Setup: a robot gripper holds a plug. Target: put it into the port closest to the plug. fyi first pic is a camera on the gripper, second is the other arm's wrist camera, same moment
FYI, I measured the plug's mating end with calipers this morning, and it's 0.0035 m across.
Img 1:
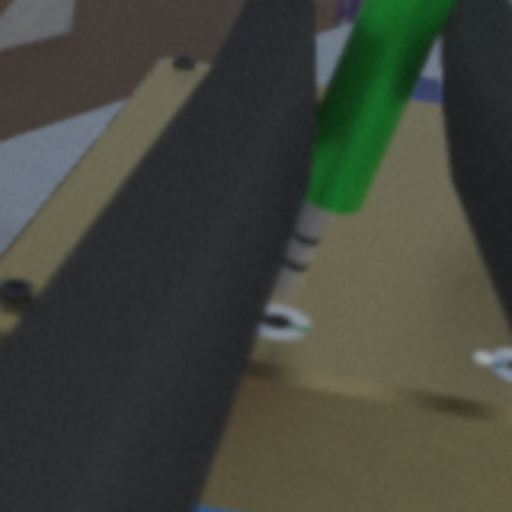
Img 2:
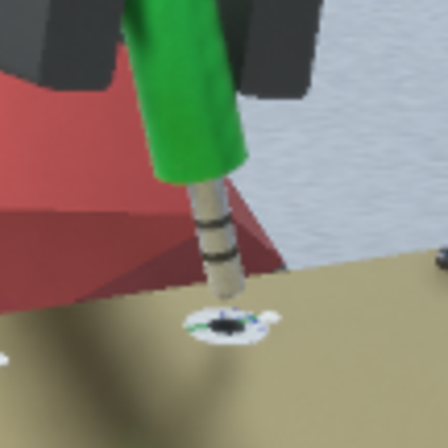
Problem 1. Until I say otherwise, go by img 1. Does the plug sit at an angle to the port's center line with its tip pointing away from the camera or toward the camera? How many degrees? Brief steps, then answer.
If it were straight, the plug would be seen about 65° from end-on
It's seen about 59° from end-on
Its back end leans 65 - 59 = 6° toward the camera, so its tip points away from the camera
Final answer: Away, 6°
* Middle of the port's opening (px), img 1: (276,321)
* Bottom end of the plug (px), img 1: (280,292)
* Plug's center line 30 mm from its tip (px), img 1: (379,67)
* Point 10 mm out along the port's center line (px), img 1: (288,239)
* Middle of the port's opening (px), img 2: (226,326)
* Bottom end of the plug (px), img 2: (229,293)
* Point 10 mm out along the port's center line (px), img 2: (234,232)
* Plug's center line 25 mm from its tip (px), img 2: (178,57)
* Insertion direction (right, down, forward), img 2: [-0.07, 0.94, 0.32]
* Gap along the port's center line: 3.5 mm
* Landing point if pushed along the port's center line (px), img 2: (226,326)
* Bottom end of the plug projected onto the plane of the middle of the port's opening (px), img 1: (276,321)
